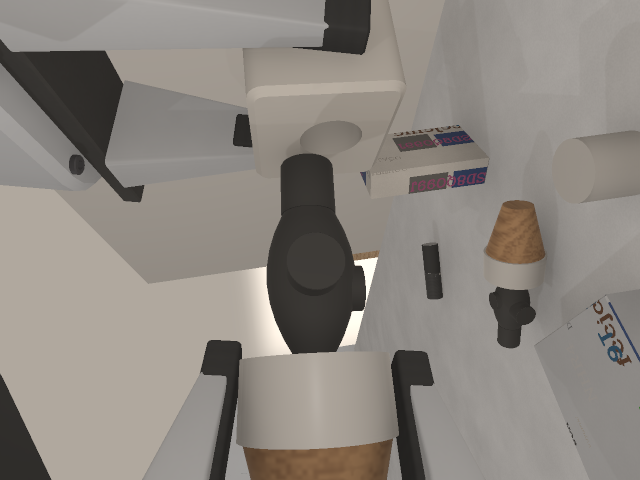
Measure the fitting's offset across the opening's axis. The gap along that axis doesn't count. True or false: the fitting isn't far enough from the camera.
False
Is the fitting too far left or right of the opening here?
left
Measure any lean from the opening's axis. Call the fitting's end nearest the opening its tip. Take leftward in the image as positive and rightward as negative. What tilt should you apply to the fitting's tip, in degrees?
3.7°
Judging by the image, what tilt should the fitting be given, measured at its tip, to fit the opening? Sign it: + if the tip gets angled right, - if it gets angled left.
-3.7°
